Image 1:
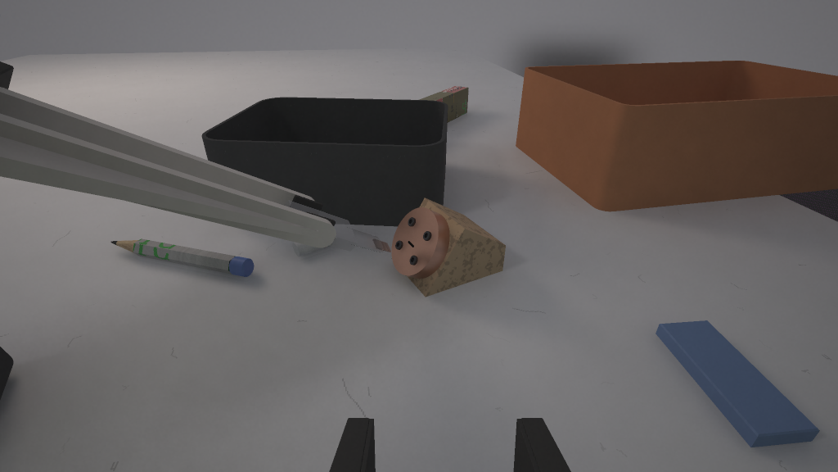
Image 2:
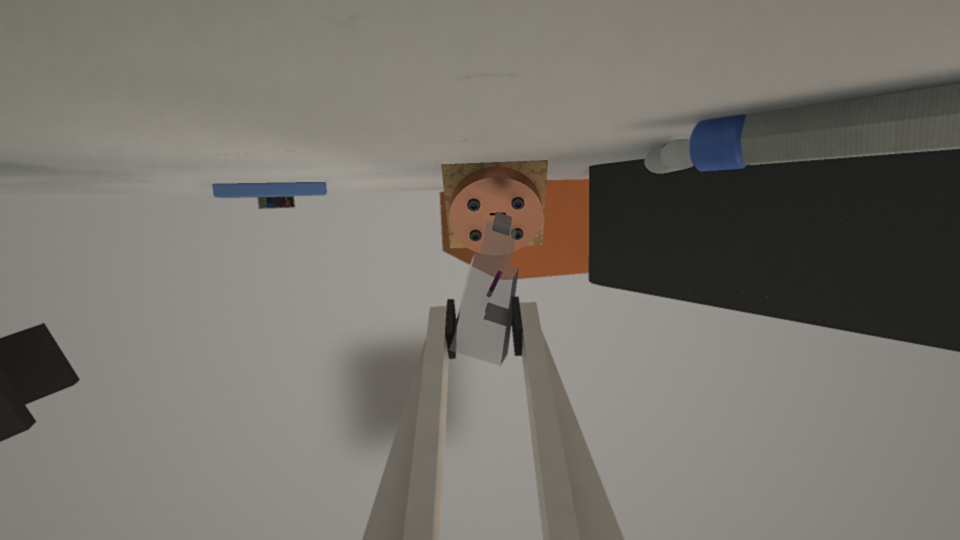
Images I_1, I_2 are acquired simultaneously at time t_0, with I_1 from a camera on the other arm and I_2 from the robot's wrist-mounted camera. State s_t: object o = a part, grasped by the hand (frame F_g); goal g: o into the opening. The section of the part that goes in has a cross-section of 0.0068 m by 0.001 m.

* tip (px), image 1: (388, 247)
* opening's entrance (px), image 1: (410, 244)
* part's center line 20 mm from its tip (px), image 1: (362, 239)
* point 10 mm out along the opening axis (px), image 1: (397, 239)
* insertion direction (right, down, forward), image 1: [0.74, 0.26, 0.62]
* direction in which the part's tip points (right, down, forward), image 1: [0.63, 0.23, 0.74]
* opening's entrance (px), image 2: (497, 214)
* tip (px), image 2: (503, 215)
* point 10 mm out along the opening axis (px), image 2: (498, 228)
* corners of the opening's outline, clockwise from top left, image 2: (489, 213), (506, 212), (506, 215), (489, 215)
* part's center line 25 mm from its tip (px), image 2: (495, 258)
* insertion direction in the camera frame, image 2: [0.00, -0.66, 0.75]
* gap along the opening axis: 11 mm
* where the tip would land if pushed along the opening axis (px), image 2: (502, 200)
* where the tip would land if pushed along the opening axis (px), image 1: (403, 252)

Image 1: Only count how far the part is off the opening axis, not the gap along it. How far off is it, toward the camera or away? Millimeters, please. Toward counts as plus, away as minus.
-4 mm

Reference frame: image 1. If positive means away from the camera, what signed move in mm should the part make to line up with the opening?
-4 mm

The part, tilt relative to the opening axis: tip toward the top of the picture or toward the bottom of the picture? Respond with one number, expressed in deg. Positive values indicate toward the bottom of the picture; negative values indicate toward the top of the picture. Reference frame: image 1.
0

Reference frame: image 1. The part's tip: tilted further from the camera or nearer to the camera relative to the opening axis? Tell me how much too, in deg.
10° further

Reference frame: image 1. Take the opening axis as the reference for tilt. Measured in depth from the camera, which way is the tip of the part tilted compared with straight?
Away from the camera

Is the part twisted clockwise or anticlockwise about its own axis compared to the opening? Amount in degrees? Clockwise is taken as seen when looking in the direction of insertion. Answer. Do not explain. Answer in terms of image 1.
19° clockwise

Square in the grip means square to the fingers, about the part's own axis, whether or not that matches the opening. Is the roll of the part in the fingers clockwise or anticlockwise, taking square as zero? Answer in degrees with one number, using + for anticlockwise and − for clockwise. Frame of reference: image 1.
-19
